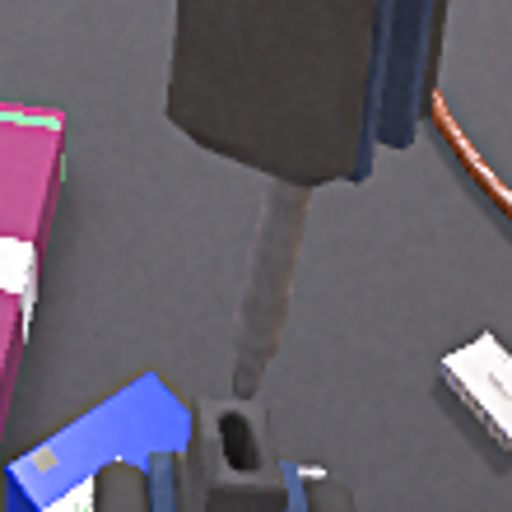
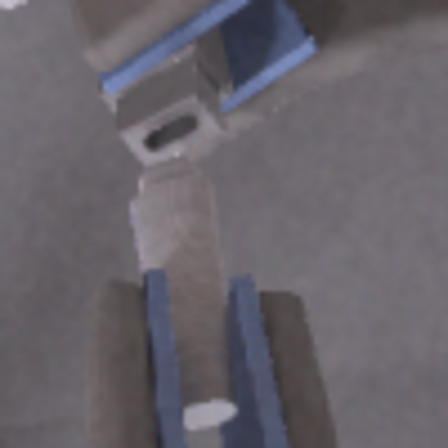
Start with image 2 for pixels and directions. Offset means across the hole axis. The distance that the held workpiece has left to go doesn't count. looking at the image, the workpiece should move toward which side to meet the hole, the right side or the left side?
the right side
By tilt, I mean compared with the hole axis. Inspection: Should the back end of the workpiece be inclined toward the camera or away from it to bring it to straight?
The back end should be inclined 5° away from the camera.
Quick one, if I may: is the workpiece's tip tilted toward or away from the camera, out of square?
Away
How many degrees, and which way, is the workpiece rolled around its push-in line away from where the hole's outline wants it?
15° clockwise.
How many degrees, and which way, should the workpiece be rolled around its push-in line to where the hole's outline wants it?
15° counterclockwise.
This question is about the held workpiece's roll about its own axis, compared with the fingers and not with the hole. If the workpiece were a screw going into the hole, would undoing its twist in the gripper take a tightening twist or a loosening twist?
It would take a tightening twist of 23 degrees.
